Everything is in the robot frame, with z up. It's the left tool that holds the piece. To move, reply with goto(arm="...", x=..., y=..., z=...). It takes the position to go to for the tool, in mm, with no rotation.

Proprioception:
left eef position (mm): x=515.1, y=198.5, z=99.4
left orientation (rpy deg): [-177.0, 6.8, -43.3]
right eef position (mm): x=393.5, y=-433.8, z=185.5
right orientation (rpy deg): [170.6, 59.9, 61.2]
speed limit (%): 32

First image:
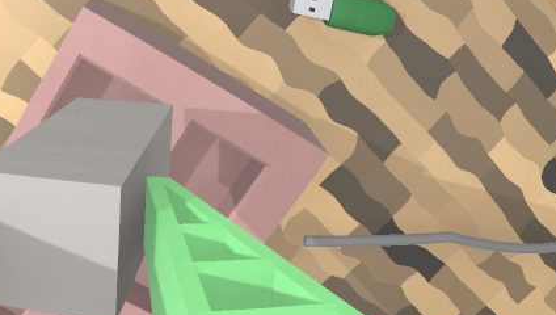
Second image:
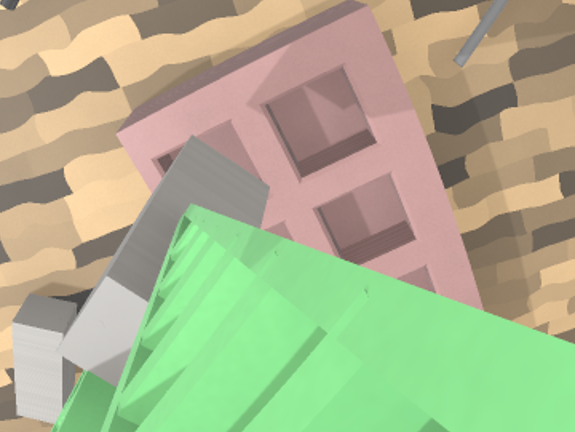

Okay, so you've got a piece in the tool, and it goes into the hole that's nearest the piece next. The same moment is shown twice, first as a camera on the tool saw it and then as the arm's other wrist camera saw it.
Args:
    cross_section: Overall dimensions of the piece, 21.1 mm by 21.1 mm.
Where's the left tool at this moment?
x=515.1, y=198.5, z=99.4
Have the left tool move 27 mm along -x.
goto(arm="left", x=488.1, y=198.5, z=99.4)
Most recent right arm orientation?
[170.6, 59.9, 61.2]
